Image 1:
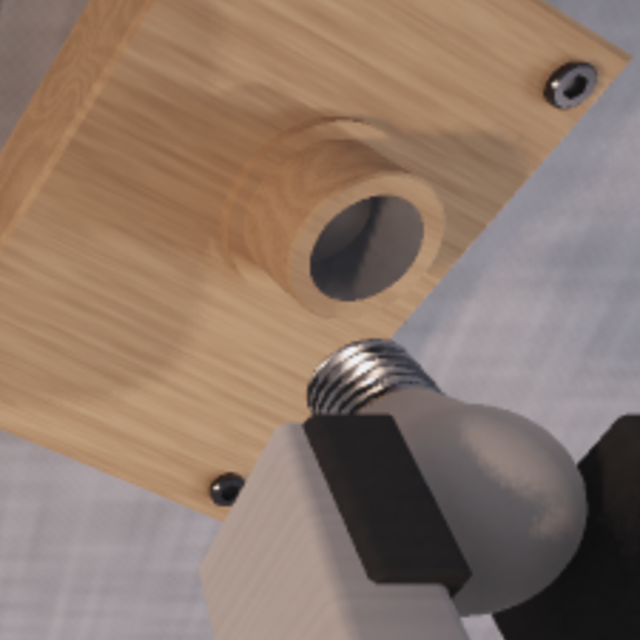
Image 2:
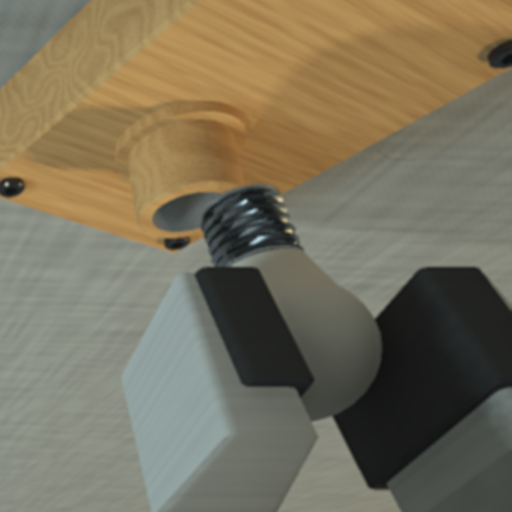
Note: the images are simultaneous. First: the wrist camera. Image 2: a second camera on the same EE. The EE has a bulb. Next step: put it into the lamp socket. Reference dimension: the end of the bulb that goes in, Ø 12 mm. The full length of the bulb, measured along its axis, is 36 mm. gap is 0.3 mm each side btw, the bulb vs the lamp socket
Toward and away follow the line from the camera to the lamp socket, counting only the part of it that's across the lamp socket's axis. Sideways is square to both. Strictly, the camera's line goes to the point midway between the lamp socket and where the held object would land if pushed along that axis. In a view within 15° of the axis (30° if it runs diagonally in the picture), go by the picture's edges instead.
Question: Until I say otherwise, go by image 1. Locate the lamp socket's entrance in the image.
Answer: [366, 249]
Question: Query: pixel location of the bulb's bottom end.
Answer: [357, 381]
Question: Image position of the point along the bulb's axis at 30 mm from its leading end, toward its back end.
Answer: [474, 540]
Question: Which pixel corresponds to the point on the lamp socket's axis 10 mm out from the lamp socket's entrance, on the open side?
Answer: [410, 283]
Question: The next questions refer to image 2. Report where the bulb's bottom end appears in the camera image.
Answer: [238, 205]
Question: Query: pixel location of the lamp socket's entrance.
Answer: [190, 212]
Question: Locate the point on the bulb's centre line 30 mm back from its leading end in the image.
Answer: [300, 379]
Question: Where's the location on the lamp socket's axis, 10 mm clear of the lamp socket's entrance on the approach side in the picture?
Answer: [200, 262]
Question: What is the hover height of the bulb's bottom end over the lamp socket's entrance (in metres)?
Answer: 0.007 m
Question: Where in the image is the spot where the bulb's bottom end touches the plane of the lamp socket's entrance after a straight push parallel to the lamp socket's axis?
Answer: [229, 166]
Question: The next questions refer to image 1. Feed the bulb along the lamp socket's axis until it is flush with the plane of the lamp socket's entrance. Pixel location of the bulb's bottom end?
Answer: [329, 354]
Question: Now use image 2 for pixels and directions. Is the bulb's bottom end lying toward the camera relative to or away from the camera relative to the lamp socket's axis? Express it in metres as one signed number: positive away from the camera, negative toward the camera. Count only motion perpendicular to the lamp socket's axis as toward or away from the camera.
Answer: -0.011
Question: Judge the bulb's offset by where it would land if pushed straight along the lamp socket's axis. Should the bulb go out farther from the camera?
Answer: Yes
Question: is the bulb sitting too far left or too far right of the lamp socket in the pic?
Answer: too far right
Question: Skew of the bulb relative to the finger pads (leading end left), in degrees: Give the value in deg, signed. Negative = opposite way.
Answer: 3.4
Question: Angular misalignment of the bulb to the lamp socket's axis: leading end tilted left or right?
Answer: left
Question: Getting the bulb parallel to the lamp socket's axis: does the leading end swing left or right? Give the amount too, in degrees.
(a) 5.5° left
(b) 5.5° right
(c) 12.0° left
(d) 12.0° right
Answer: b
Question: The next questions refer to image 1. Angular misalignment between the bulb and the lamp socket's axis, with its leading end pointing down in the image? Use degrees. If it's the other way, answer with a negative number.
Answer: -5.1
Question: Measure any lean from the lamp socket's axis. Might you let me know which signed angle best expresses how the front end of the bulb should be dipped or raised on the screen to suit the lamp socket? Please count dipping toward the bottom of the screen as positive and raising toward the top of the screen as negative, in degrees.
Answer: +5.1°
